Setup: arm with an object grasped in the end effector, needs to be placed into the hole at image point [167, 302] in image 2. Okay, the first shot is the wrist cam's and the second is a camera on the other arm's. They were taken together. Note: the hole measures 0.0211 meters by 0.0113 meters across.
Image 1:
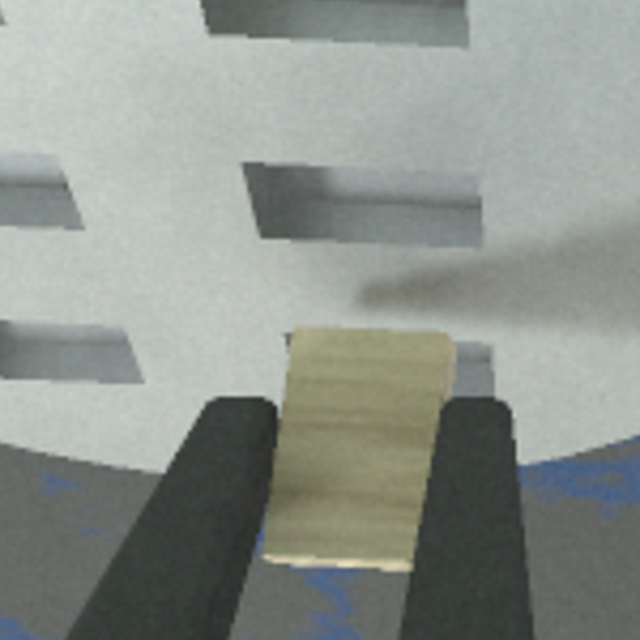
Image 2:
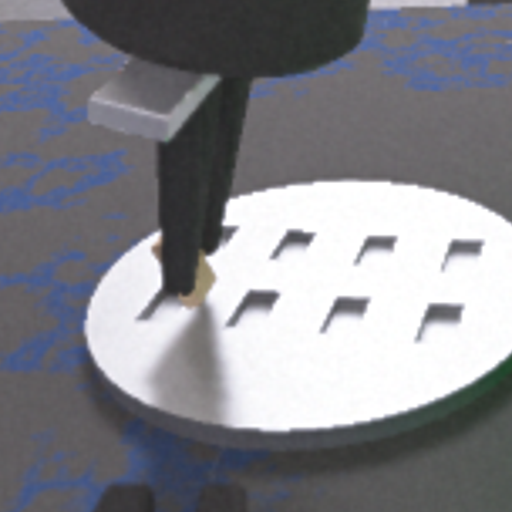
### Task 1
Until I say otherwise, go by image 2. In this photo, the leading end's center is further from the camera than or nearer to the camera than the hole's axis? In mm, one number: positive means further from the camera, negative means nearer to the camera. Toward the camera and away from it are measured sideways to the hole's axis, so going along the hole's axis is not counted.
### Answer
-6.0
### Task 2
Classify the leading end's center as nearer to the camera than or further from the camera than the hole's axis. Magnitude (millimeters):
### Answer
6.0 mm nearer
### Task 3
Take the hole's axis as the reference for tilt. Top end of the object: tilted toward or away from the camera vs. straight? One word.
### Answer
away
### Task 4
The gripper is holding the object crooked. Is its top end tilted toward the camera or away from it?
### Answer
away
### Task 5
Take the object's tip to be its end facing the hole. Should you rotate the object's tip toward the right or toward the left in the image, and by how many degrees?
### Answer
Toward the left, 18.2°
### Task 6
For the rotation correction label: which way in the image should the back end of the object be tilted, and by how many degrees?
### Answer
Right, 18.2°
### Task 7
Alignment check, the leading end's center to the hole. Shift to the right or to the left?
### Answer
Left
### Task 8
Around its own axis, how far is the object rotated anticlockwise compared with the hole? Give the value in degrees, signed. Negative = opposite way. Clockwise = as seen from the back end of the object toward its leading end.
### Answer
3.1
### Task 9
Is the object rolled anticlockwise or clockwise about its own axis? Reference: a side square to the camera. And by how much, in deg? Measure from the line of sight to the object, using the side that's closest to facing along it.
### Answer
Hard to tell from this view: probably between 60.0 degrees clockwise and 29.0 degrees clockwise. I'd look again from closer, or from another side.
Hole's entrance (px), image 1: (392, 367)
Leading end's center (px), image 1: (376, 333)
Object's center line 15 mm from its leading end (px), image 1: (357, 492)
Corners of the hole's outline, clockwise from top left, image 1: (283, 333), (491, 342), (496, 400), (298, 391)
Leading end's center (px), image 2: (203, 294)
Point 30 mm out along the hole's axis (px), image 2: (147, 212)
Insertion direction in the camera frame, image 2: [0.07, 0.85, 0.52]
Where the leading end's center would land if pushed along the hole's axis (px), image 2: (205, 305)
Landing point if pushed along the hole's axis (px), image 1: (382, 301)
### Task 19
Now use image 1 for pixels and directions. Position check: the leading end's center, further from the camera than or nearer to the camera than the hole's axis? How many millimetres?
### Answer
12.1 mm nearer
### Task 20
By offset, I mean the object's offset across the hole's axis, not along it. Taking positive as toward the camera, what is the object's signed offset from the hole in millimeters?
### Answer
+12.1 mm
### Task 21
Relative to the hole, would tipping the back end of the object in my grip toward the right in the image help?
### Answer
No
